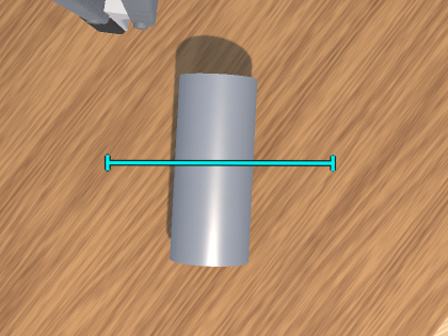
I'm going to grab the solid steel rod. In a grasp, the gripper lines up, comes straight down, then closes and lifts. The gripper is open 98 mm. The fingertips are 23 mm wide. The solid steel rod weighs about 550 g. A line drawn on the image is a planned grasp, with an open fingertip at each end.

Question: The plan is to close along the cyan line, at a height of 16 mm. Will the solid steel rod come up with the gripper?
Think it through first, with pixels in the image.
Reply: Open fingertips: (107, 162) and (332, 163)
Way in: clear.
The fingers overlap it by 18 mm from their tips.
Width at the pads: 33 mm
Once gripped, the pads press on it head-on.
Weight: about 550 g
Center of mass: (213, 168), 2 mm horizontally from the middle of where it's gripped
The pads can hold that.
Answer: Yes.
